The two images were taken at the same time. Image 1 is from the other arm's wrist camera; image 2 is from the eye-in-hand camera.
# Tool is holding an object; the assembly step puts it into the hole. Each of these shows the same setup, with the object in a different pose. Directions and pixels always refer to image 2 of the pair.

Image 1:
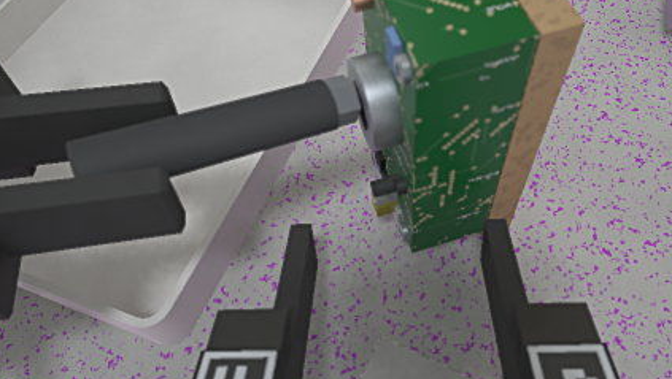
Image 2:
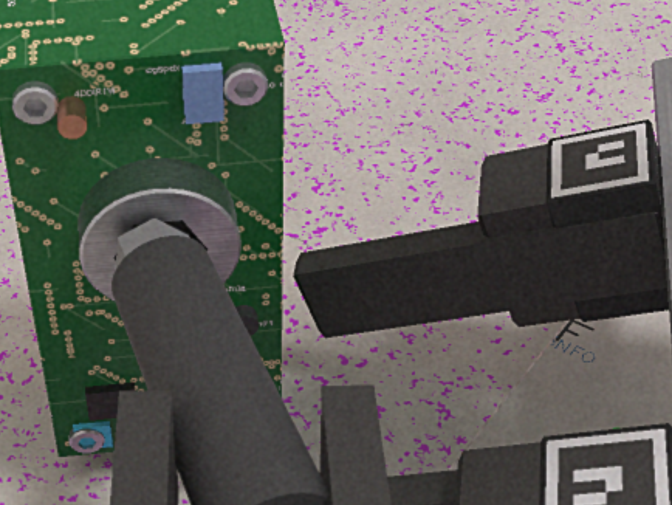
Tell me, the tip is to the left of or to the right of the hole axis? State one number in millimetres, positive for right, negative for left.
-1.4
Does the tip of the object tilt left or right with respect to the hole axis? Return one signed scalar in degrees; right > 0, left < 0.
-9
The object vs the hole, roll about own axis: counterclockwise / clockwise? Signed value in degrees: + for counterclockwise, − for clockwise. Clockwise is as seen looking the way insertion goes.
+20
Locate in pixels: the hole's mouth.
[160, 253]

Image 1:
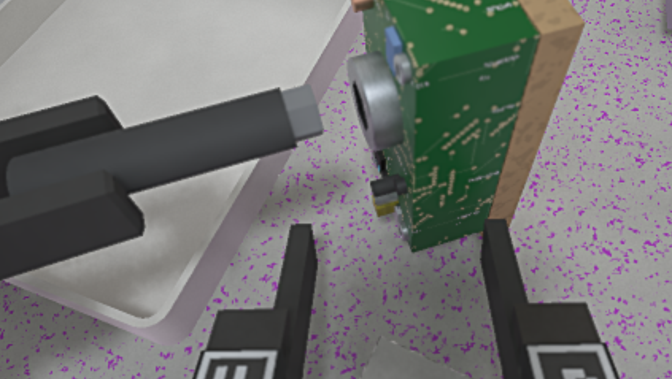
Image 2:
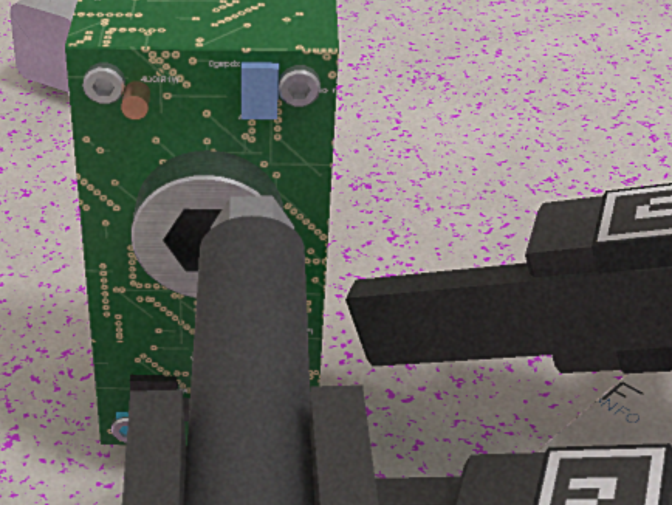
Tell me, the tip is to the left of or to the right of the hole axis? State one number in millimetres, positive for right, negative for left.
+6.5
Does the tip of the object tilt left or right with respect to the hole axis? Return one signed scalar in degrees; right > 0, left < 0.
-1
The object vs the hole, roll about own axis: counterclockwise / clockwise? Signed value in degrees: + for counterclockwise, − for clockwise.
+2
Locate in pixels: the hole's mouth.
[207, 241]

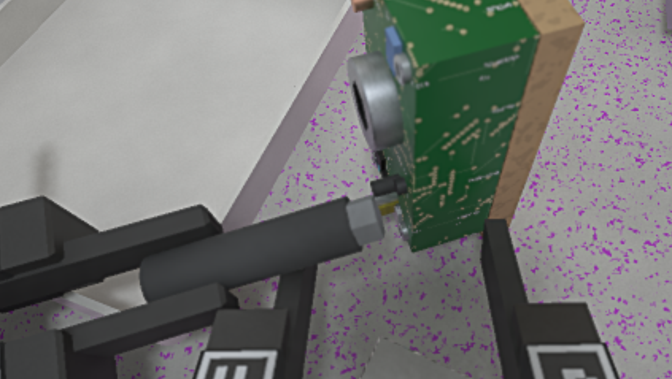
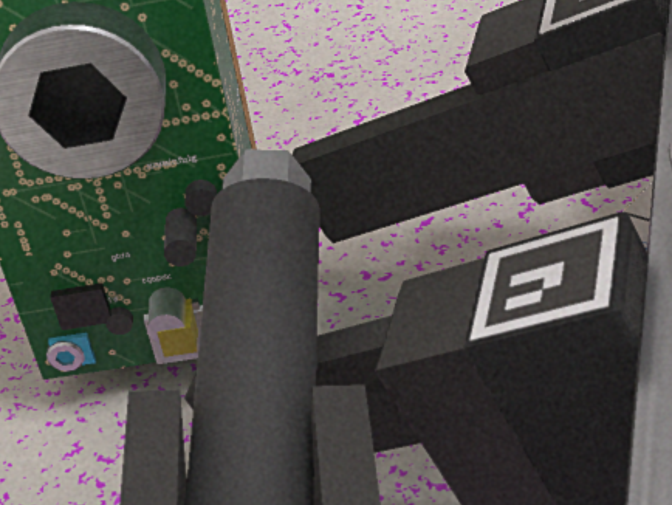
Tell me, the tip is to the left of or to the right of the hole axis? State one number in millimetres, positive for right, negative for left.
+26.0
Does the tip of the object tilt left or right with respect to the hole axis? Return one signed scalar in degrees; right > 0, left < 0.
+3
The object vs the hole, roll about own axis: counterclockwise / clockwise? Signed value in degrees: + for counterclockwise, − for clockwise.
-9
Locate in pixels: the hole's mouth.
[77, 106]

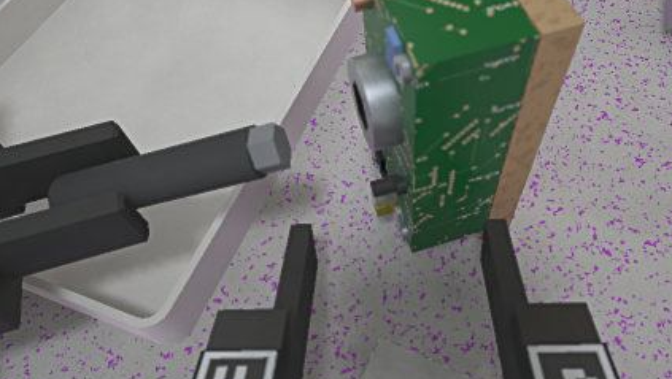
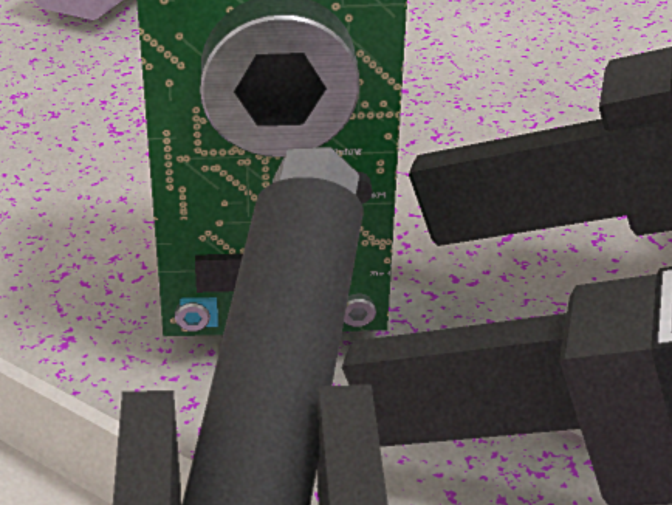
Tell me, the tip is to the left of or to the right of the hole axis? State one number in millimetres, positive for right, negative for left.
+3.9
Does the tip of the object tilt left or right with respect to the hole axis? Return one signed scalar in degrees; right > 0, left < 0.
+13
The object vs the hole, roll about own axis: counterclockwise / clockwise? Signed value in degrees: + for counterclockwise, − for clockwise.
+11
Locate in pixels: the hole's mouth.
[280, 90]

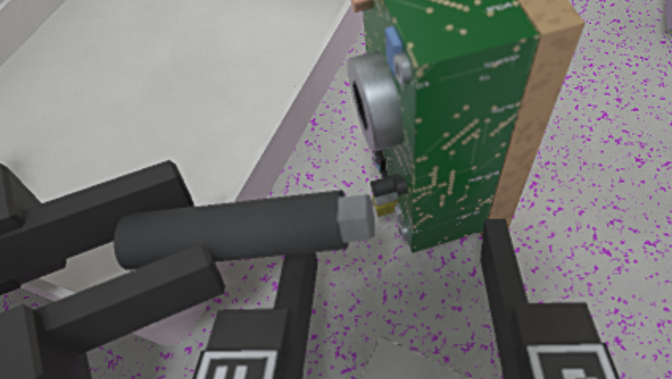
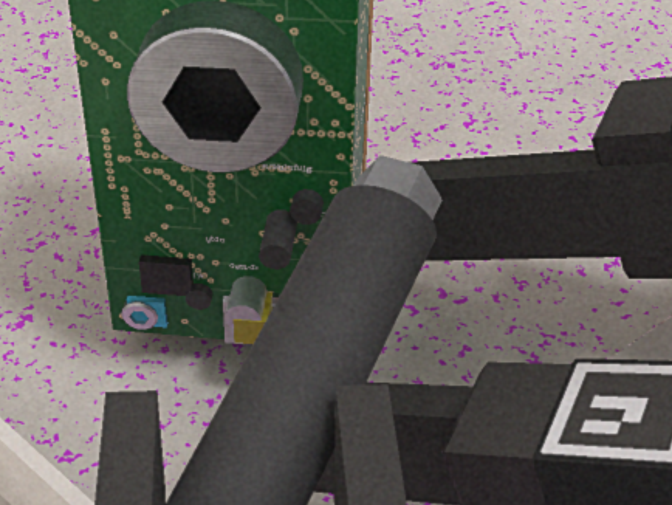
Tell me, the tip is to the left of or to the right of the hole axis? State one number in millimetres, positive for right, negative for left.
+27.0
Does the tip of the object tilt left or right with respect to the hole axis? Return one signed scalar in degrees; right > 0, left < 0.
+15
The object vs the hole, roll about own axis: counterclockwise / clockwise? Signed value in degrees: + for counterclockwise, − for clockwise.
0
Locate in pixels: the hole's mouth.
[211, 105]

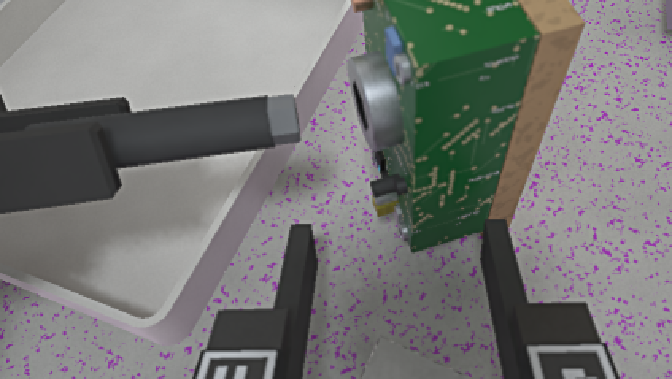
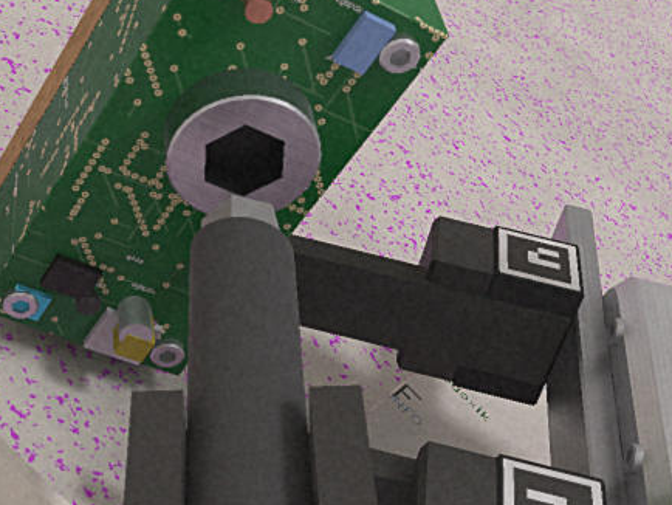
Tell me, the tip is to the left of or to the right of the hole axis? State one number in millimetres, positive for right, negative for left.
-2.0
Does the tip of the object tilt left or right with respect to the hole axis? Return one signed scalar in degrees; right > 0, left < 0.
+4
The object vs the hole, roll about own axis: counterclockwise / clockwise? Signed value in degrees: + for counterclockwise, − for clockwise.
+15
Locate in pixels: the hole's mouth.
[244, 161]
